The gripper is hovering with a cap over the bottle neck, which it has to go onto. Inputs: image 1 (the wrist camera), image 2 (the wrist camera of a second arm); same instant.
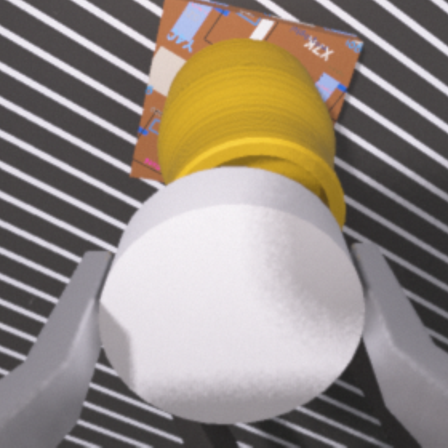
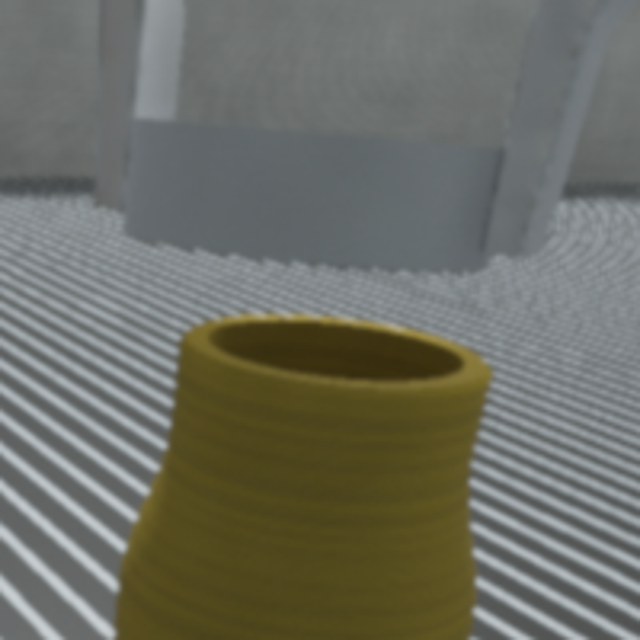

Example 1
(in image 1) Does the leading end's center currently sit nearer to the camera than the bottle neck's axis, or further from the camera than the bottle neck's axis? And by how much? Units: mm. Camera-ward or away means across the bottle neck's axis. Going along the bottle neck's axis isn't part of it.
2 mm further

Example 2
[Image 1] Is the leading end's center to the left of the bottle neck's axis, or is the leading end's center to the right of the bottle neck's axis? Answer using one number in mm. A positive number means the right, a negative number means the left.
-6

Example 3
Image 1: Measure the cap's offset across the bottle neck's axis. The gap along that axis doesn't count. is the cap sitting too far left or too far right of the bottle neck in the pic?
too far left

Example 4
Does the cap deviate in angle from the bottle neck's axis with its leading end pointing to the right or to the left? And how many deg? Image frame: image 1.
1 degree right

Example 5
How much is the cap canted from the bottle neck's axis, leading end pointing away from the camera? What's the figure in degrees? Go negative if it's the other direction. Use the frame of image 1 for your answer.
4

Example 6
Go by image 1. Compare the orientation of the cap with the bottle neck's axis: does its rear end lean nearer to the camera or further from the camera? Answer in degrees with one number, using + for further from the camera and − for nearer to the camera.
-4
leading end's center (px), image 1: (233, 270)
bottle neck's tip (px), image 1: (255, 221)
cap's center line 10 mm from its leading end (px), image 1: (233, 304)
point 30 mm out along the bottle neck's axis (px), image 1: (268, 322)
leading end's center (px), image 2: (303, 248)
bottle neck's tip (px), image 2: (334, 348)
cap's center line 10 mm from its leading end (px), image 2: (314, 171)
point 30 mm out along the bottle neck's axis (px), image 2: (373, 120)
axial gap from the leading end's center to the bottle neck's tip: 13 mm
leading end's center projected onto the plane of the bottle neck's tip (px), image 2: (288, 344)
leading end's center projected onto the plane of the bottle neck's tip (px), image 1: (231, 231)
